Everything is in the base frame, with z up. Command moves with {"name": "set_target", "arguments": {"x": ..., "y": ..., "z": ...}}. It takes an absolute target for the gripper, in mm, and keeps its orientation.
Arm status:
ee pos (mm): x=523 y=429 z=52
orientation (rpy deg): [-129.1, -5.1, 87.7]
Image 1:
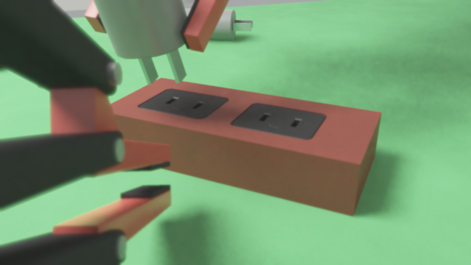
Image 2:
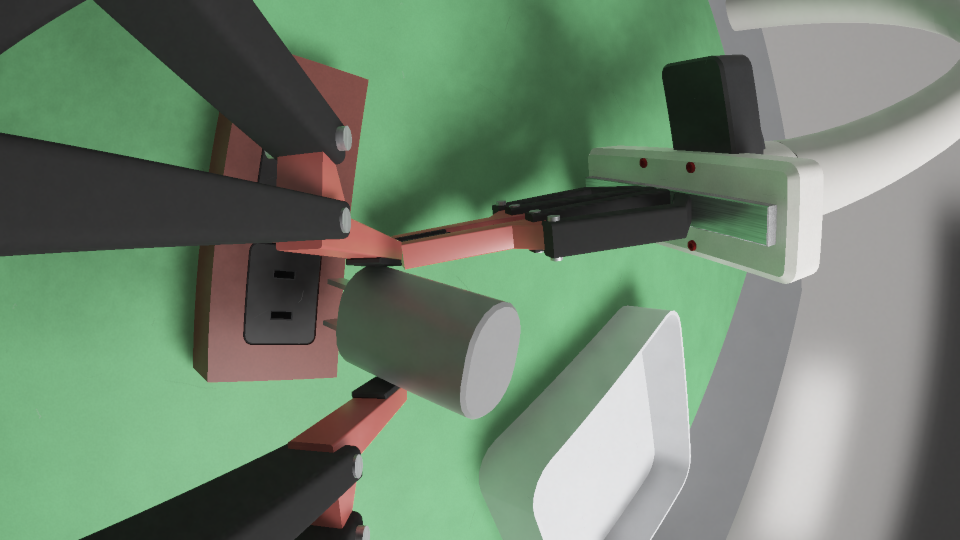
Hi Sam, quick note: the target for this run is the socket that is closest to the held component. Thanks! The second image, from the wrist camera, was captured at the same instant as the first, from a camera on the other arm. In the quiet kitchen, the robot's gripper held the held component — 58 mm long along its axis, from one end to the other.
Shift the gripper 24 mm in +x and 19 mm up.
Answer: {"name": "set_target", "arguments": {"x": 547, "y": 429, "z": 71}}
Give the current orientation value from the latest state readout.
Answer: [-129.1, -5.1, 87.7]
